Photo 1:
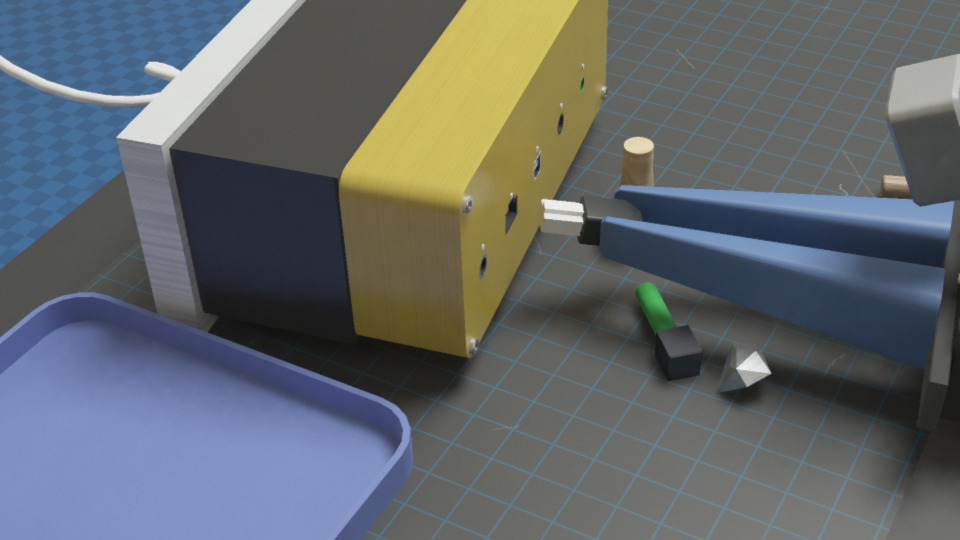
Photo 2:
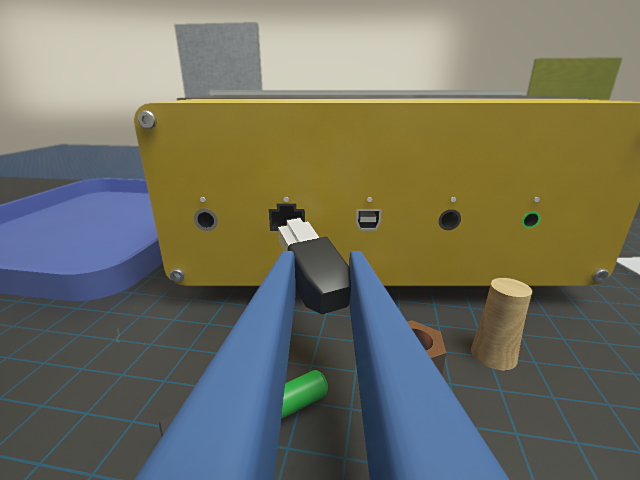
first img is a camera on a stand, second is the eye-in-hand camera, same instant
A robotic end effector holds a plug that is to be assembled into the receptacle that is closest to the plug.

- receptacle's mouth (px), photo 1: [511, 214]
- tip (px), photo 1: [541, 215]
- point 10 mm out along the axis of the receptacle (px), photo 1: [536, 218]
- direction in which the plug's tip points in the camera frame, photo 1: [-0.98, -0.10, -0.17]
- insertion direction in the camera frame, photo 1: [-0.94, -0.18, 0.27]
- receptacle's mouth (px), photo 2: [287, 220]
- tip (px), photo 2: [293, 231]
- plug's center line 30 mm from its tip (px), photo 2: [324, 282]
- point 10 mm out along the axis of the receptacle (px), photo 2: [284, 229]
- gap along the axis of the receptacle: 10.7 mm
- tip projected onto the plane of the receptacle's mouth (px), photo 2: [295, 221]
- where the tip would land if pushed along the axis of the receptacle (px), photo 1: [514, 210]
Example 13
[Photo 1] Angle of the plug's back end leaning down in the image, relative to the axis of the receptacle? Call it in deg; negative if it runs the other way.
-4.0
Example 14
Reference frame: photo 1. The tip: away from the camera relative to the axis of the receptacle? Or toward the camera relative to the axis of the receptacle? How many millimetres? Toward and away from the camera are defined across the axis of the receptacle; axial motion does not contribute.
away, 3.0 mm
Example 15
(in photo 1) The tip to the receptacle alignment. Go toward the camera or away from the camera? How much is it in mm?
toward, 3.0 mm
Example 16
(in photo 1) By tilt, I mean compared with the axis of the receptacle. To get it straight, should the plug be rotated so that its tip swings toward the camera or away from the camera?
Away from the camera
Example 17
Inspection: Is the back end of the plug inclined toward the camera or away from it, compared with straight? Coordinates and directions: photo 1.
The back end is inclined 26.0° away from the camera.
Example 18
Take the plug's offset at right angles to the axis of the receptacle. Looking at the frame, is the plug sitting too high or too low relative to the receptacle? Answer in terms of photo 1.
Too high
